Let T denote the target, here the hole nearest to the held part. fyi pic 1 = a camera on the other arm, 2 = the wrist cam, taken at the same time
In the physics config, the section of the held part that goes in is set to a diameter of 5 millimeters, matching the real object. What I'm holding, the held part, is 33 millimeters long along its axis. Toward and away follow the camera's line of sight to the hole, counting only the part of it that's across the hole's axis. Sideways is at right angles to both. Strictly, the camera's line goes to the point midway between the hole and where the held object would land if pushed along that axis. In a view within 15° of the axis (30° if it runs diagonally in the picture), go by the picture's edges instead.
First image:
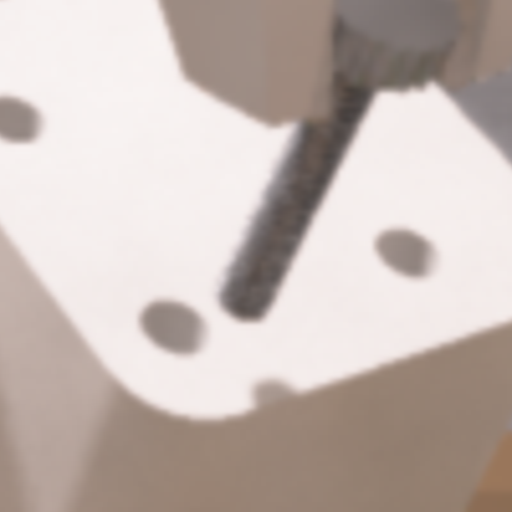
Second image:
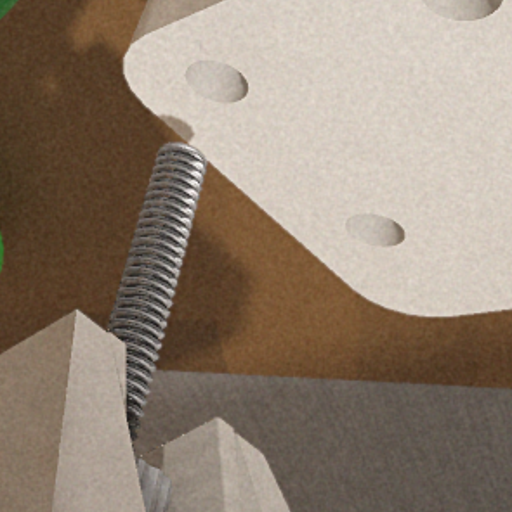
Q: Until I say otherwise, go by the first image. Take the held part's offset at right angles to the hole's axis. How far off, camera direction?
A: 0.9 mm too close to the camera.
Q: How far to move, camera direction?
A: 0.9 mm away from the camera.
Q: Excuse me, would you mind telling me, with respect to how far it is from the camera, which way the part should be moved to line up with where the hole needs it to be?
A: Farther from the camera
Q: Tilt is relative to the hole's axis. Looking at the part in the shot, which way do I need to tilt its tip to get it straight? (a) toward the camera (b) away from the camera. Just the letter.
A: b
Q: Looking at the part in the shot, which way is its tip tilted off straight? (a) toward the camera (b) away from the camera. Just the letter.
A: a
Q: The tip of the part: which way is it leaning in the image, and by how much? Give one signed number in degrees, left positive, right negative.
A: 3°
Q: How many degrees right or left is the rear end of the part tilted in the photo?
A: 3° right.
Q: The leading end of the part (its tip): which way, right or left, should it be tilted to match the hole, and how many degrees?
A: Right, 3°
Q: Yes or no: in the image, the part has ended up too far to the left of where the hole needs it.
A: No
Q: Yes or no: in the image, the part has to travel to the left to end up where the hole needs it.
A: Yes
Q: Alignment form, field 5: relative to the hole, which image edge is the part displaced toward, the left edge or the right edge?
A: Right edge
